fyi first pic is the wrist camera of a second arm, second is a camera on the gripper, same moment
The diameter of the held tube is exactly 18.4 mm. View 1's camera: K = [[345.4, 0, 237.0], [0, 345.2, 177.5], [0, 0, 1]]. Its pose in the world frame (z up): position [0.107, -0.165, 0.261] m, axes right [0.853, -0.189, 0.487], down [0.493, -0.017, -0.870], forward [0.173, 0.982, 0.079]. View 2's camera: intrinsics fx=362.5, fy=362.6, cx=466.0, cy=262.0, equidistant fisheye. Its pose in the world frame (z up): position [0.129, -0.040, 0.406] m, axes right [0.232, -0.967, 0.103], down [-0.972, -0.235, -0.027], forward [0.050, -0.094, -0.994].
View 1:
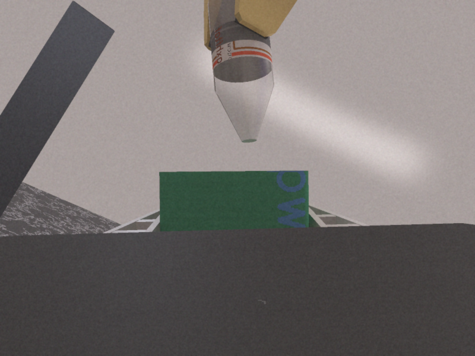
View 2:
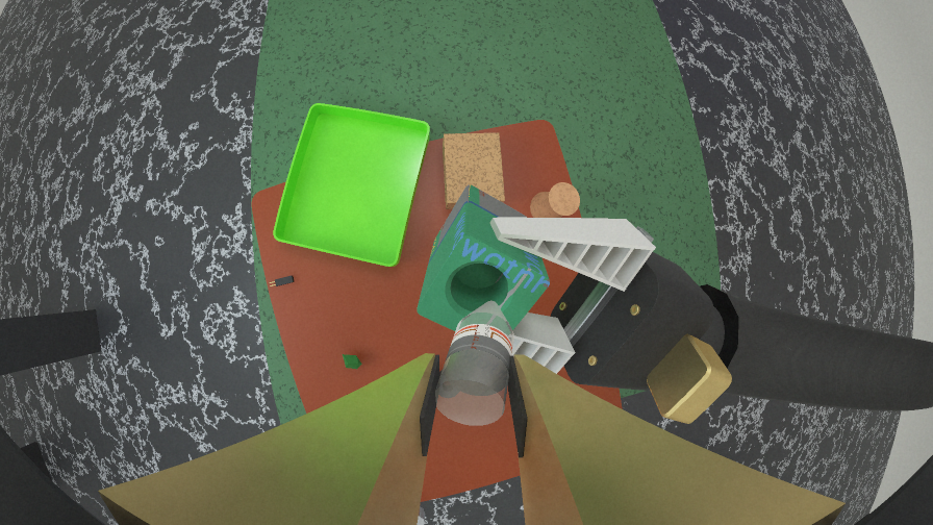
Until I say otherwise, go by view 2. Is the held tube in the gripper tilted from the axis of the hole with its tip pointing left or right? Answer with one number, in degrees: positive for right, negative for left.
9
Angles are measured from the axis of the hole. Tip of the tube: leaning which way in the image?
Right
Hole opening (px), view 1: (243, 171)
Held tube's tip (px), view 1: (249, 140)
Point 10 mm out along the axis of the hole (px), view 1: (243, 139)
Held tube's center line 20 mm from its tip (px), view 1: (243, 77)
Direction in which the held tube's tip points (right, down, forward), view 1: [0.09, 0.99, -0.12]
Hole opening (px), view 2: (479, 291)
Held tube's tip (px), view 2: (491, 306)
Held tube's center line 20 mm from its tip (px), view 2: (483, 343)
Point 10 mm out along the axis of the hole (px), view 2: (479, 307)
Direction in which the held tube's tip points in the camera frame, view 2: [0.18, -0.47, 0.87]
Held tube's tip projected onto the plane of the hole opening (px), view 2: (490, 292)
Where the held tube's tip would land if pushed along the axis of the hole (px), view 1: (249, 171)
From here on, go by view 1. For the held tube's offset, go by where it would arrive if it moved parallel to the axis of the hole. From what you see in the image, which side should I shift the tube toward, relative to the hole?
The left
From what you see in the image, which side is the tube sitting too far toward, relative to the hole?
The right
